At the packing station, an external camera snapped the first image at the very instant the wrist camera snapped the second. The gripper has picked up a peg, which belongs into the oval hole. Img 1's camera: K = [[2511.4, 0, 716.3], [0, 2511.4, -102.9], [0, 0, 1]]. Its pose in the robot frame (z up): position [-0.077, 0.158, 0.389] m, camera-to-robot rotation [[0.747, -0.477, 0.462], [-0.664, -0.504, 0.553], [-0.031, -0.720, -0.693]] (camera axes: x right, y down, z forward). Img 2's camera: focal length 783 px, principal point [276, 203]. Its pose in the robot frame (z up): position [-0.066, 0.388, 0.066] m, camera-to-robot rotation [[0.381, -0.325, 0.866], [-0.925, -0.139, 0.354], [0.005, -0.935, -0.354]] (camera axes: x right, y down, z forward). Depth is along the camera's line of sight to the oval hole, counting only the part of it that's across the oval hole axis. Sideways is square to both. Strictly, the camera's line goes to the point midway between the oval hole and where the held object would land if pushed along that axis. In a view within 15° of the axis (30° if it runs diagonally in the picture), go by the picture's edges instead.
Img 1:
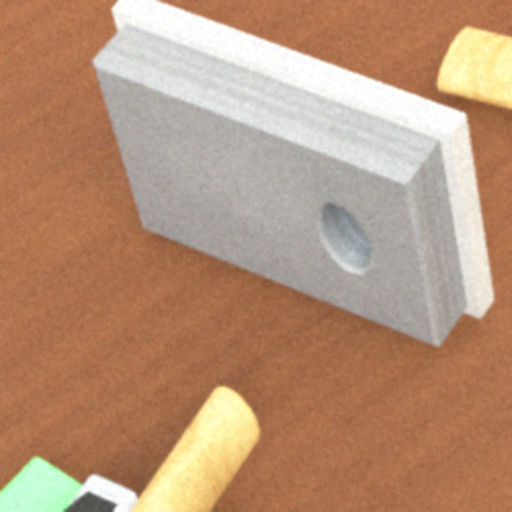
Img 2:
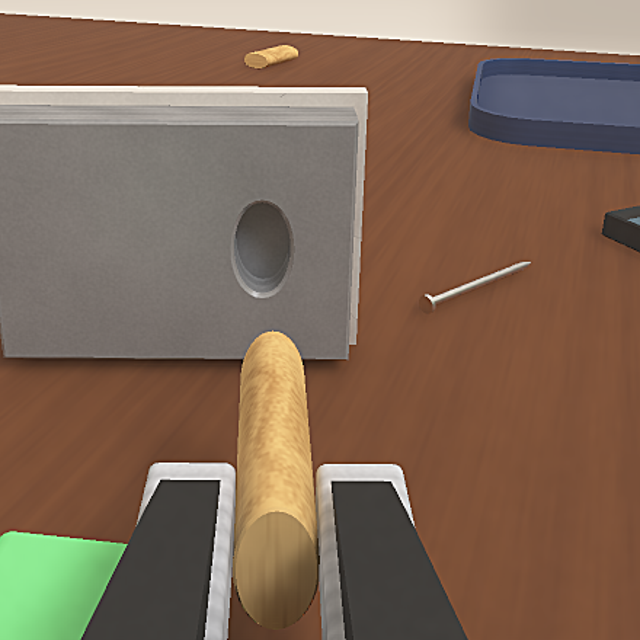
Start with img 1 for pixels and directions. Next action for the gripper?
Tilt the peg's rear end 2° left, pivoting on its tip. Move the peg 3.4 mm left and 1.3 mm towards the camera. Then guide it straight in.
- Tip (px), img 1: [236, 414]
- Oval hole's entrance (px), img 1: [344, 239]
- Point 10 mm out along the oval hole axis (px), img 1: [316, 276]
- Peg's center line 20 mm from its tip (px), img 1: [177, 502]
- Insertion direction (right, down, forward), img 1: [0.44, -0.63, 0.64]
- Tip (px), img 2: [272, 381]
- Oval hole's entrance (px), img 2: [262, 250]
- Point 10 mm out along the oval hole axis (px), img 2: [261, 272]
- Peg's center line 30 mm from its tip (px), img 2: [275, 538]
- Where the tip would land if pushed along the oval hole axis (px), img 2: [274, 263]
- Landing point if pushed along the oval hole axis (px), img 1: [356, 252]
